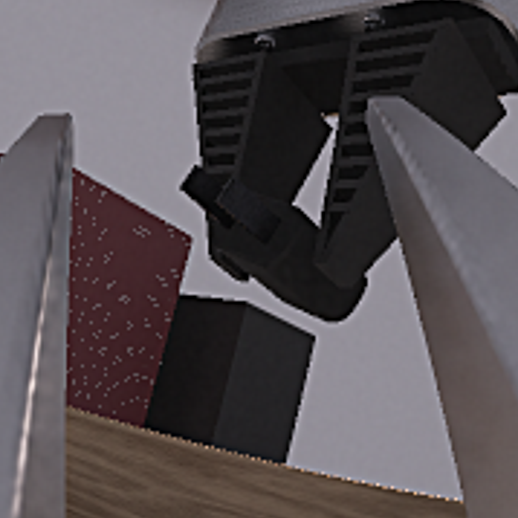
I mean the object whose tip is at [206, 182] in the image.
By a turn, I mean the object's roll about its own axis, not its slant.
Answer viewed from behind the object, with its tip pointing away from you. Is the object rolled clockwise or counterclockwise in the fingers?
counterclockwise
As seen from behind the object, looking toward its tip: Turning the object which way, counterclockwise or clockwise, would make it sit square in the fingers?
clockwise
